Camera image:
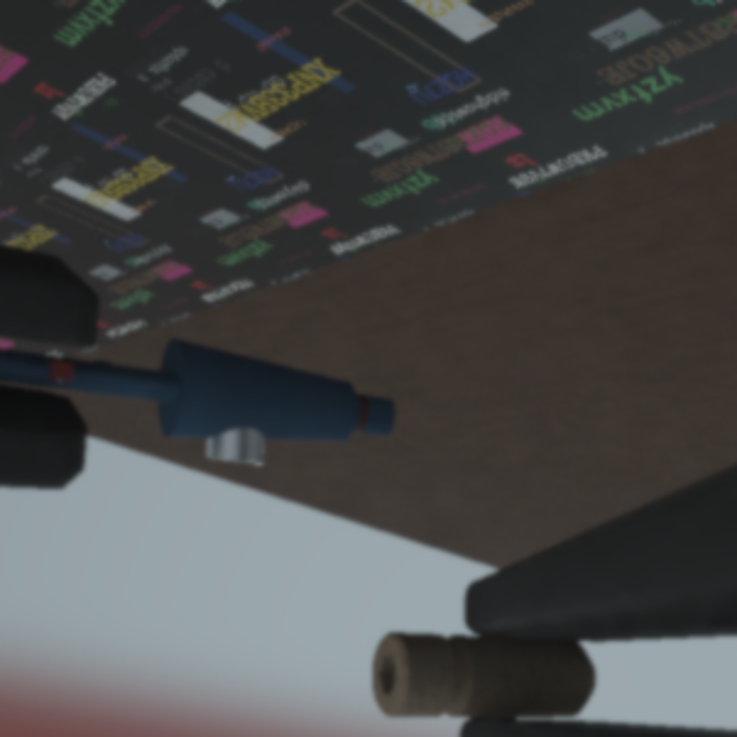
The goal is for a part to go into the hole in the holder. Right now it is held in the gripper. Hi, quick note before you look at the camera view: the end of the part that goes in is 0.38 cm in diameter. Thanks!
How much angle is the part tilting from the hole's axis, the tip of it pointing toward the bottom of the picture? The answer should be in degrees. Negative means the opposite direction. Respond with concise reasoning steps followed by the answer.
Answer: Tip at [388, 417]
30 mm back along its center line: [81, 375]
If it were straight, that would be at [81, 375]
The difference has a component of 0.0 px toward the bottom of the picture
At about 11.38 px/mm, that's 0.0 / 11.38 = 0.0 mm
Its rear end leans asin(0.0 / 30) = 0° that way
Answer: 0
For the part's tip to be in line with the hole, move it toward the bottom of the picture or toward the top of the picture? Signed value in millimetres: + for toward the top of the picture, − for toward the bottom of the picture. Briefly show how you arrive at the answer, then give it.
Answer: Tip at [388, 417], hole at [387, 674]
Gap along the axis ≈ 0.2 mm
Pushed straight in, it lands at [389, 417]
Its miss has a component of 256.3 px toward the top of the picture
Scale that way ≈ 9.86 px/mm
Offset = 256.3 / 9.86 = 26.0 mm
Answer: -26.0
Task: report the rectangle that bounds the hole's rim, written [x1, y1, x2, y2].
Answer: [379, 654, 395, 694]
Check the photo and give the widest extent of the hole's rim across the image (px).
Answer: 40 px
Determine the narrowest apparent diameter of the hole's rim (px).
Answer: 16 px
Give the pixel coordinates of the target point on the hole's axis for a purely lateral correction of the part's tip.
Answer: [385, 674]
